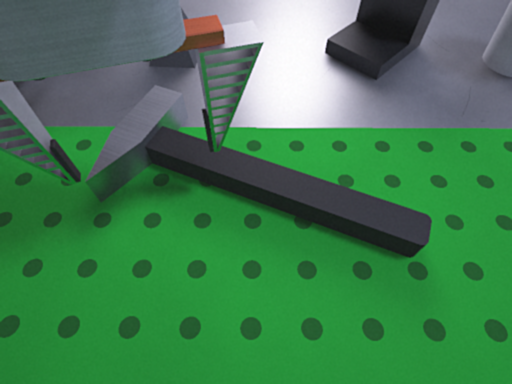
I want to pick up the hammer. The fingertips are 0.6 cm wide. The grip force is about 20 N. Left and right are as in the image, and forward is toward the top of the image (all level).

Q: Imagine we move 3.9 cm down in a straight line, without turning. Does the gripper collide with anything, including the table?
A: Yes
